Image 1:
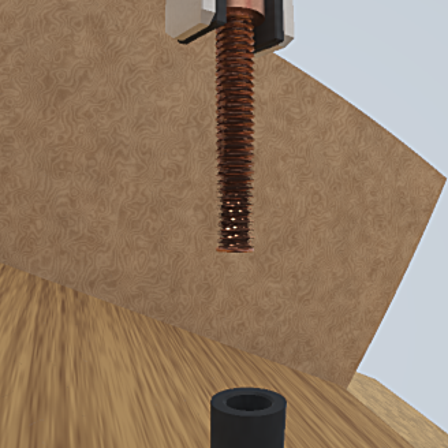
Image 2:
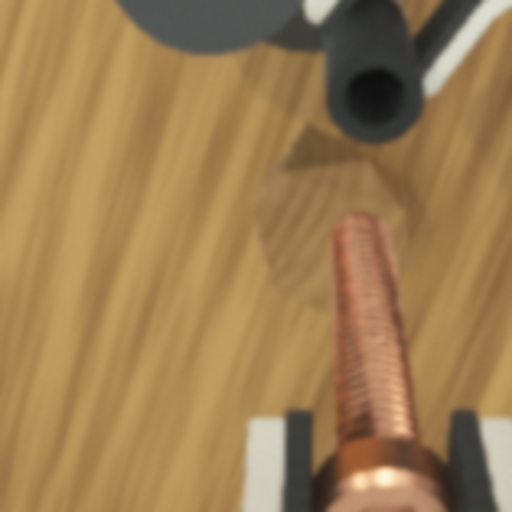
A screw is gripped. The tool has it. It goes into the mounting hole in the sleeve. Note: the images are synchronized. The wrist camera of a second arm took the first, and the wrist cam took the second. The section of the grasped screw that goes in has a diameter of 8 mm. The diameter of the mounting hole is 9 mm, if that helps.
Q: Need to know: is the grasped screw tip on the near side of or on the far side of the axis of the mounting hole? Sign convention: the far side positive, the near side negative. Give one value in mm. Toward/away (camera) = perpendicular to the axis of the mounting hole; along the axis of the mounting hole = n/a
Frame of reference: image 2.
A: 8.2
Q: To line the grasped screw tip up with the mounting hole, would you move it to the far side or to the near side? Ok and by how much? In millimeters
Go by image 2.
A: near side, 8.2 mm
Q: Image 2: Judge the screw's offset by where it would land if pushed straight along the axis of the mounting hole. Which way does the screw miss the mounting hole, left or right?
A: left
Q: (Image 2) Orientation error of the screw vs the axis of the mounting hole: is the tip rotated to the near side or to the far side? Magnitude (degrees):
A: 0°
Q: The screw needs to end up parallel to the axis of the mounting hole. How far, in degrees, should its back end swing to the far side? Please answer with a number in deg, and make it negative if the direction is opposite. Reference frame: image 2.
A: 0
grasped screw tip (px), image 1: [234, 251]
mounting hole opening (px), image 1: [248, 400]
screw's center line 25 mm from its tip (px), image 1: [235, 126]
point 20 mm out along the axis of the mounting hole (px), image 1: [250, 298]
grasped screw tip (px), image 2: [361, 238]
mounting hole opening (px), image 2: [375, 98]
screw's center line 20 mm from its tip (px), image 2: [368, 321]
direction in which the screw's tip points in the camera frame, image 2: [-0.03, -0.27, 0.96]
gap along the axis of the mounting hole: 28.1 mm
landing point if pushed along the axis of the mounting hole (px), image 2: [354, 151]
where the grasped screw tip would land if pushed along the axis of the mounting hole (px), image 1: [233, 385]
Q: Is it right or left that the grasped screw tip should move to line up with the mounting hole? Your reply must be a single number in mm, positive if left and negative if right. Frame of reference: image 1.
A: -3.2
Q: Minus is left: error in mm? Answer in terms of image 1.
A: -3.2 mm
